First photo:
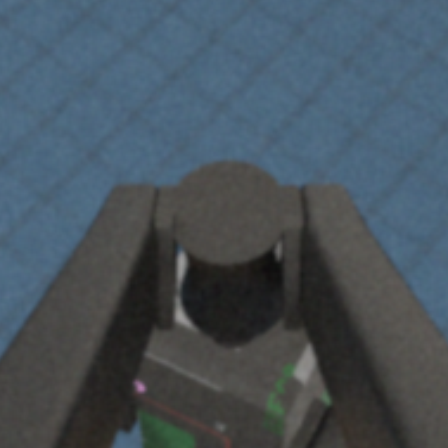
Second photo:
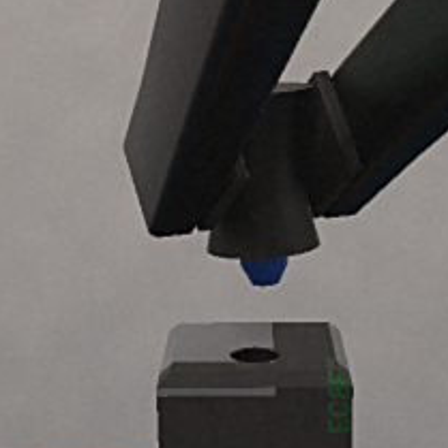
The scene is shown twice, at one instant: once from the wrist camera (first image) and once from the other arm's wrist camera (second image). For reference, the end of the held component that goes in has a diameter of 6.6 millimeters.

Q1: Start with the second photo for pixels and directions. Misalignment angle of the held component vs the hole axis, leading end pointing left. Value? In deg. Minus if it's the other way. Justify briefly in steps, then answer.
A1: Leading end at [265, 282]
20 mm back along its center line: [256, 136]
If it were straight, that would be at [264, 136]
The difference has a component of 8.2 px left
At about 7.58 px/mm, that's 8.2 / 7.58 = 1.1 mm
Its tail end leans asin(1.1 / 20) = 3° that way, so its leading end points right
Answer: -3
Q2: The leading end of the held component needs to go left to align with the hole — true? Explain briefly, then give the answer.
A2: Leading end at [265, 282], hole at [254, 354]
Gap along the axis ≈ 11.0 mm
Pushed straight in, it lands at [266, 359]
Its miss has a component of 11.1 px right
Scale that way ≈ 7.11 px/mm
Offset = 11.1 / 7.11 = 1.6 mm
Answer: yes
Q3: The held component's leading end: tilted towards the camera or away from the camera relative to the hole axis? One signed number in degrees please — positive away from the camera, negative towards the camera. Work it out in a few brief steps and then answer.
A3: Leading end at [265, 282]
20 mm back along its center line: [256, 136]
If it were straight, that would be at [264, 136]
The difference has a component of 0.1 px away from the camera
At about 1.02 px/mm, that's 0.1 / 1.02 = 0.1 mm
Its tail end leans asin(0.1 / 20) = 0° that way
Answer: 0
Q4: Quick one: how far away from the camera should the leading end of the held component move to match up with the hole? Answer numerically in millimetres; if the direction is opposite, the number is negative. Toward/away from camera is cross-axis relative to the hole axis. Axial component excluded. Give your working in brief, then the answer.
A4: The second photo: leading end at [265, 282], hole at [254, 354]
The first photo: leading end at [235, 308], hole at [232, 326]
Let g be the gap along the axis, d the offset away from the second photo's camera, and s the offset to the right in the second photo
s ≈ 1.6 mm
In the second photo it looks 9.9 mm out along the axis: 0.95 g + 0.31 d = 9.9
In the first photo it looks 2.5 mm out along the axis: 0.43 g + 0.8 d - 0.41 s = 2.5
Solving: g = 11.1 mm, d = -2.0 mm
Answer: 2.0
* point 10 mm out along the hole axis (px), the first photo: [232, 296]
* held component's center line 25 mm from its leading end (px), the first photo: [227, 215]
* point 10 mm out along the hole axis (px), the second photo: [254, 286]
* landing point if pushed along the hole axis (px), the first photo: [235, 341]
